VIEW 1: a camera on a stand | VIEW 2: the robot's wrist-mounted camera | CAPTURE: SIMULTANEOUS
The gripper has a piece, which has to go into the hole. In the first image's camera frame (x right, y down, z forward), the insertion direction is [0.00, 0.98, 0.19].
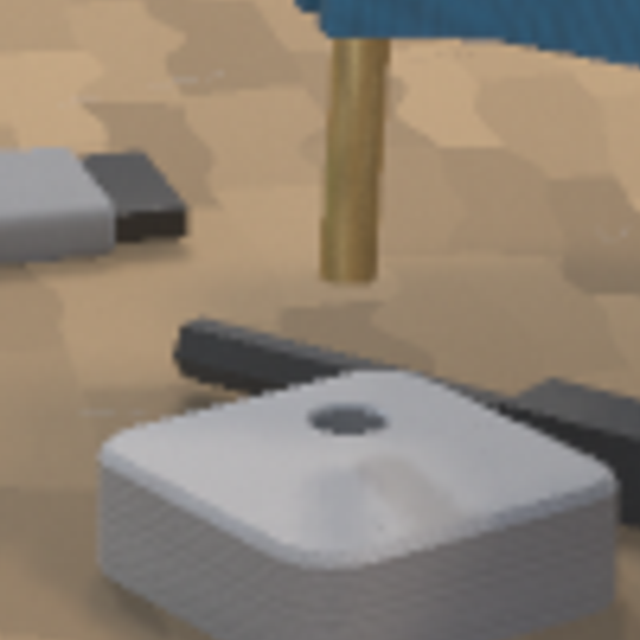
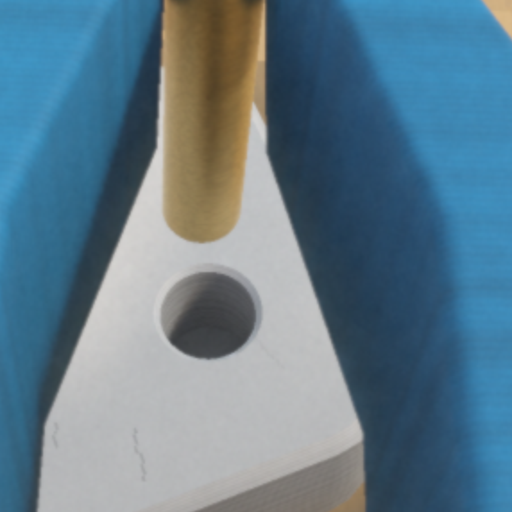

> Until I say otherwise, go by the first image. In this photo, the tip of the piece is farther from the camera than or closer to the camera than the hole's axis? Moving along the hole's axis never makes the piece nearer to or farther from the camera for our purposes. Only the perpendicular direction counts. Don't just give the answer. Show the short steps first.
The first image: leading end at [347, 277], hole at [349, 418]
The second image: leading end at [201, 207], hole at [208, 311]
Let g be the gap along the axis, d the offset away from the first image's camera, and s the offset to the right in the first image
s ≈ -0.3 mm
In the first image it looks 16.2 mm out along the axis: 0.94 g + 0.35 d = 16.2
In the second image it looks -0.6 mm across the axis (right is positive): 0.97 d - 0.26 s = -0.6
Solving: g = 17.5 mm, d = -0.7 mm
So: closer

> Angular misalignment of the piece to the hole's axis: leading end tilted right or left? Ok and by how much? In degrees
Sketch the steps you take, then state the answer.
Leading end at [347, 277]
20 mm back along its center line: [357, 110]
If it were straight, that would be at [347, 112]
The difference has a component of 9.9 px right
At about 8.63 px/mm, that's 9.9 / 8.63 = 1.1 mm
Its upper end leans asin(1.1 / 20) = 3° that way, so its leading end points left
So: 3° left

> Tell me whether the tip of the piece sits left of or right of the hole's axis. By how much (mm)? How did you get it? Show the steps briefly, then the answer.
Leading end at [347, 277], hole at [349, 418]
Gap along the axis ≈ 17.6 mm
Pushed straight in, it lands at [346, 420]
Its miss has a component of 2.4 px left
Scale that way ≈ 8.54 px/mm
Offset = 2.4 / 8.54 = 0.3 mm
So: 0.3 mm left

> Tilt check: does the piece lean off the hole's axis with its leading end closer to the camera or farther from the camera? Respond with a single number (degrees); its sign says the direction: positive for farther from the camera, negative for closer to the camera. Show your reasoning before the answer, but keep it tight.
If it were straight, the piece would be seen about 71° from end-on
It's seen about 74° from end-on
Its upper end leans 74 - 71 = 3° farther from the camera, so its leading end points closer to the camera
So: -3
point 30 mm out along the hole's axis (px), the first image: [349, 173]
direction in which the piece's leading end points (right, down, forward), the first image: [-0.06, 0.99, 0.14]
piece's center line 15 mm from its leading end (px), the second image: [207, 113]
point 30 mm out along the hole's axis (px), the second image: [208, 126]
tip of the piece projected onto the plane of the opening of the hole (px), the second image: [201, 307]
